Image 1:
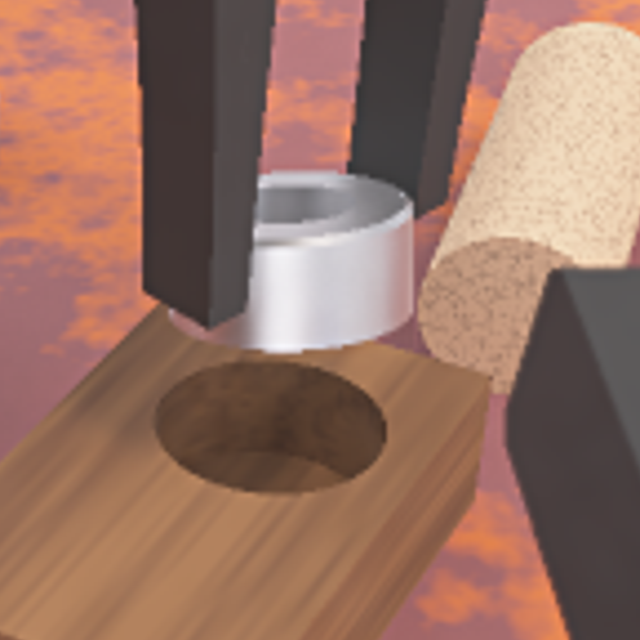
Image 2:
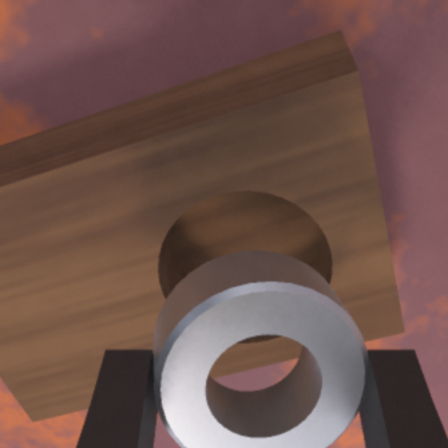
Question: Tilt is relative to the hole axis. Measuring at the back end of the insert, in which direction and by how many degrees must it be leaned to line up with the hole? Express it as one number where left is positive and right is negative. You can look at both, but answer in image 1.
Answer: -5°
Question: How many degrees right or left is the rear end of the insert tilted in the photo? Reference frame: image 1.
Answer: 5° left.
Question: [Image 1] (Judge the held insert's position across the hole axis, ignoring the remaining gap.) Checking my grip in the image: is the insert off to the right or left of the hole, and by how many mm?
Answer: Right, 2 mm
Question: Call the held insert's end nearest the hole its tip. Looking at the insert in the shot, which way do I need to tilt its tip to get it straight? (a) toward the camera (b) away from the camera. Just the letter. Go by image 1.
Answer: b
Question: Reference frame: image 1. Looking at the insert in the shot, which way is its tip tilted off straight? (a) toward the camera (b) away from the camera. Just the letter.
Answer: a
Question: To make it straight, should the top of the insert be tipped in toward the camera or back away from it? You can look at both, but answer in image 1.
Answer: It should be tipped 13 degrees in toward the camera.
